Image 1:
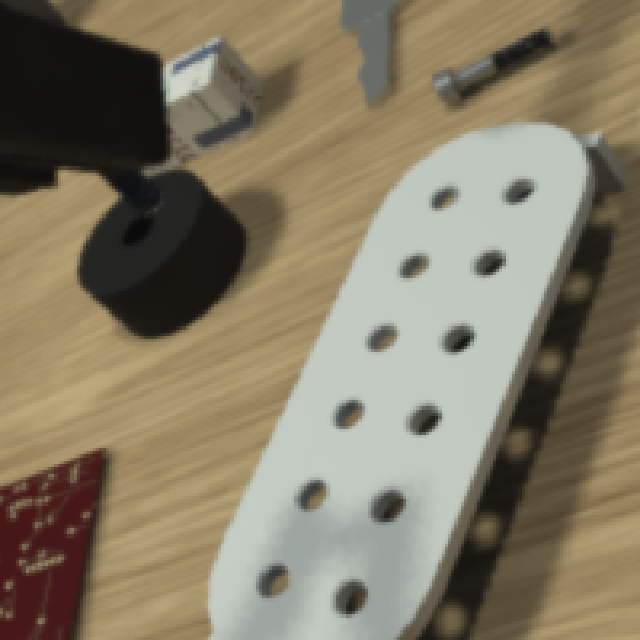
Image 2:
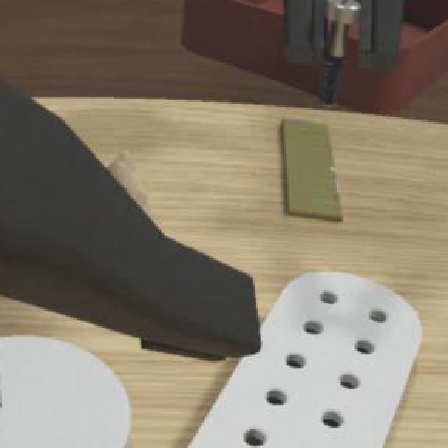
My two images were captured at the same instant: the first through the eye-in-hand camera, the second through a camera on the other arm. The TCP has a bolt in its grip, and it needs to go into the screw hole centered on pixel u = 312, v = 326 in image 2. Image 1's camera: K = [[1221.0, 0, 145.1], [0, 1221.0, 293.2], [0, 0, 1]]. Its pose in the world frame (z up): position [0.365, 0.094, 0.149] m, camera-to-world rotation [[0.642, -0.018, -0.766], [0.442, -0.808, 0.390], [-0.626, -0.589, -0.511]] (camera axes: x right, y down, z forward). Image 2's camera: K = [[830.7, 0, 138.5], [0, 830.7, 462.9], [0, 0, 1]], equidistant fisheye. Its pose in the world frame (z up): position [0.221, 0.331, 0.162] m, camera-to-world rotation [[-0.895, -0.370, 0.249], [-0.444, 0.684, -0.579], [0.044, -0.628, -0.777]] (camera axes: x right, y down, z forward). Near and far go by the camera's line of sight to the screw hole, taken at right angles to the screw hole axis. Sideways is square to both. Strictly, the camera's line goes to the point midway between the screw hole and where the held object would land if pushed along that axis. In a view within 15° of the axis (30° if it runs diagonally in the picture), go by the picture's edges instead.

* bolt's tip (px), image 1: (150, 203)
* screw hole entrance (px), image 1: (387, 504)
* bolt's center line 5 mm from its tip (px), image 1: (123, 176)
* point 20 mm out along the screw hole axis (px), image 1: (313, 433)
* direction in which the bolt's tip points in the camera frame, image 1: [0.62, 0.59, 0.52]
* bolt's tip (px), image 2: (326, 102)
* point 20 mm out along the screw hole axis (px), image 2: (327, 269)
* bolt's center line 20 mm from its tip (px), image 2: (340, 21)
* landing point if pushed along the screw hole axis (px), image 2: (281, 322)
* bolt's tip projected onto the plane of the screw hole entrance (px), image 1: (440, 493)
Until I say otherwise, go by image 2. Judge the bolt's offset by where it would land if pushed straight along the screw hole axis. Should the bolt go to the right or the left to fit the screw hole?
It should go to the right.
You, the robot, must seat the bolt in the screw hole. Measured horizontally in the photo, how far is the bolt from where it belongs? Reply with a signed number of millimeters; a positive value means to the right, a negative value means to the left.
-9 mm
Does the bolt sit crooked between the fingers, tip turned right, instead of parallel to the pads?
no
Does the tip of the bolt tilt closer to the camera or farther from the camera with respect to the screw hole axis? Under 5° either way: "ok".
ok
